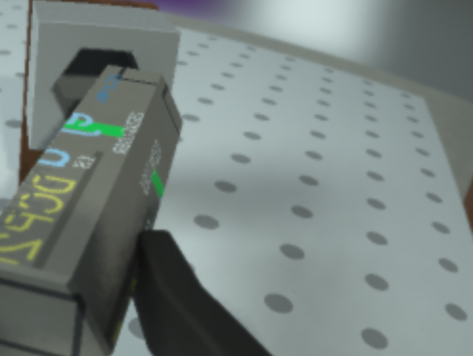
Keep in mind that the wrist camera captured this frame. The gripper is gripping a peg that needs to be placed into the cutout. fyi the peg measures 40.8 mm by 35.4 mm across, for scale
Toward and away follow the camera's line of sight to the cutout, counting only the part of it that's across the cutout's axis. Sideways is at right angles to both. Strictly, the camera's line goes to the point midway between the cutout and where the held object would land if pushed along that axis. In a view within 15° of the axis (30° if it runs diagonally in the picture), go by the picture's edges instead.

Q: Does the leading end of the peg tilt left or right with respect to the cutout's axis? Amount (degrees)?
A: 19° right

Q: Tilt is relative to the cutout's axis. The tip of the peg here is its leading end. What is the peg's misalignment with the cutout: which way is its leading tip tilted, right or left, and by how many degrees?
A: Right, 19 degrees

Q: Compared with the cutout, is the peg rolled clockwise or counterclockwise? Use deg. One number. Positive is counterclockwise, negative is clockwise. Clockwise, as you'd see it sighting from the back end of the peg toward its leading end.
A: 2

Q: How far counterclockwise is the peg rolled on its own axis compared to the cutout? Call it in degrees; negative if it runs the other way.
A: 2

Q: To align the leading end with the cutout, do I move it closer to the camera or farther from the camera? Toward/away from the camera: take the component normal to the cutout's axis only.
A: closer

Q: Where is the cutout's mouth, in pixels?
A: [102, 93]

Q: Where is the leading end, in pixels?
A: [131, 111]

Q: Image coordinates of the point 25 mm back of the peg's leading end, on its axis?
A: [118, 137]

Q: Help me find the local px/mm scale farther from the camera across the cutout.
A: 2.3

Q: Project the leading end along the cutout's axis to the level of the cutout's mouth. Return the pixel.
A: [122, 95]

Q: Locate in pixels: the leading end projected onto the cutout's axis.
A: [109, 109]
